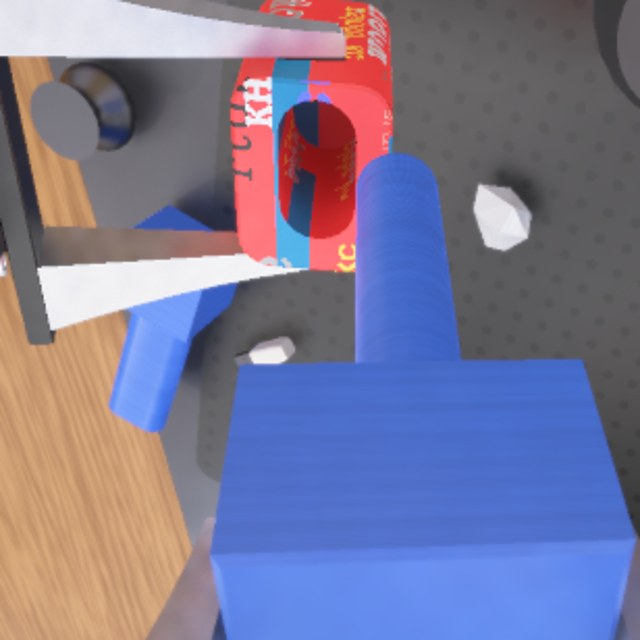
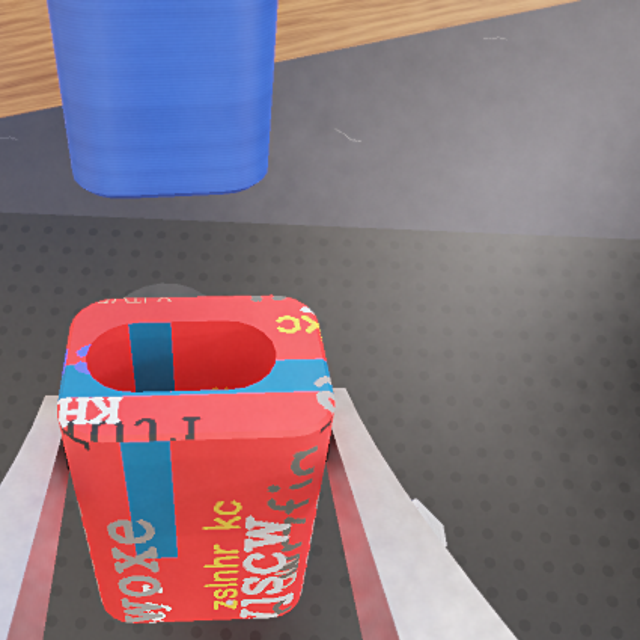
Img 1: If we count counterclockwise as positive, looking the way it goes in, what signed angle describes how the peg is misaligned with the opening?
4°

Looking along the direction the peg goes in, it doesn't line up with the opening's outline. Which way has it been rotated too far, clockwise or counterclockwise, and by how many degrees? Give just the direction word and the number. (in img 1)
counterclockwise 4

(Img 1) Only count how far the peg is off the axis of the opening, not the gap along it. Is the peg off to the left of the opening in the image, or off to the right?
It's off to the right.

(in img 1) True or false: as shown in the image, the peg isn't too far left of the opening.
True

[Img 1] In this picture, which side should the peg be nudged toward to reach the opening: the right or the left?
It should be nudged toward the left.
